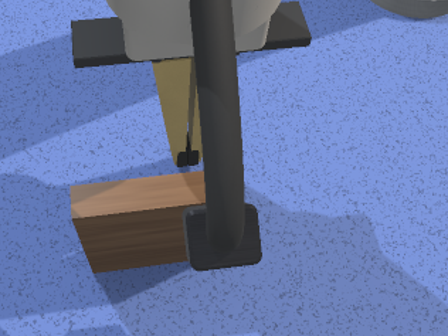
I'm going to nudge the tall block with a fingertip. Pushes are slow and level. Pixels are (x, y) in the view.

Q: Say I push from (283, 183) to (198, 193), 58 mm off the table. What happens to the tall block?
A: It slides along with almost no turn.
